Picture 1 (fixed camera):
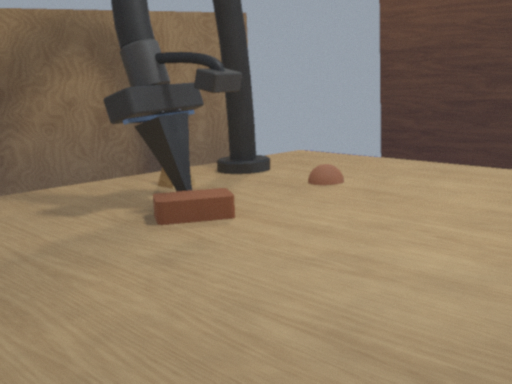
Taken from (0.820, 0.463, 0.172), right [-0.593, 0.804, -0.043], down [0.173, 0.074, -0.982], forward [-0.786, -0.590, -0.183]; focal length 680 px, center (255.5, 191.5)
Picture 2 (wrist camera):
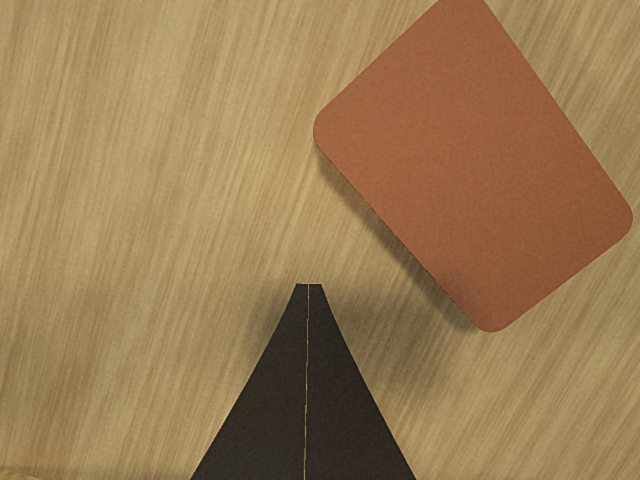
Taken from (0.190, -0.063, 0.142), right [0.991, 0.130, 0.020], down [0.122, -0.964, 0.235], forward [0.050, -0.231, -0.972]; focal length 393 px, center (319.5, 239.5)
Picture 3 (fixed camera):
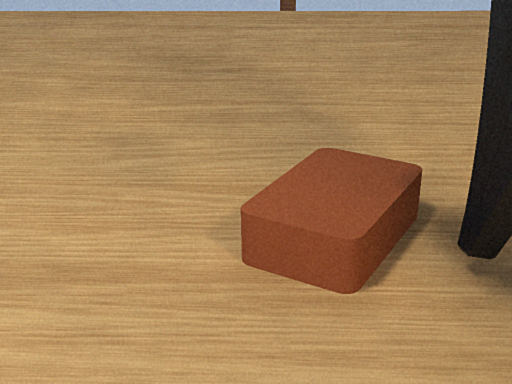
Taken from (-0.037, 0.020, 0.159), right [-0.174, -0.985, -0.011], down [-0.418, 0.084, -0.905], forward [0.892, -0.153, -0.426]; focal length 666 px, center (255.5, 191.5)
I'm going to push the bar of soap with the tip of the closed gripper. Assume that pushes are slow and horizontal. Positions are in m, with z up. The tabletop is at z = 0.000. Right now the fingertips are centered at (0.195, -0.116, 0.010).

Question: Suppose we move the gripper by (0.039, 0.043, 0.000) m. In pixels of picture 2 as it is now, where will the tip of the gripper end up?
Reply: (439, 191)

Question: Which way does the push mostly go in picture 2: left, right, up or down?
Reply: right

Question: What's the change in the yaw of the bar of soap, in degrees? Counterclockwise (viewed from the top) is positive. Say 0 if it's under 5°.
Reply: 0
